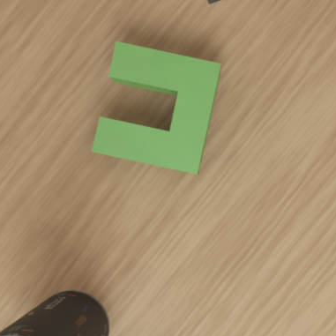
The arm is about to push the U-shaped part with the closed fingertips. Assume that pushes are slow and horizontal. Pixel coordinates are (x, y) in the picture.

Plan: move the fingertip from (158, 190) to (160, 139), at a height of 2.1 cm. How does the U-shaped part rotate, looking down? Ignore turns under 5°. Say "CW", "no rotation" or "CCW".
no rotation

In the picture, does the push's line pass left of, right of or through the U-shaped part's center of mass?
Through it

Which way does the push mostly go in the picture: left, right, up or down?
up
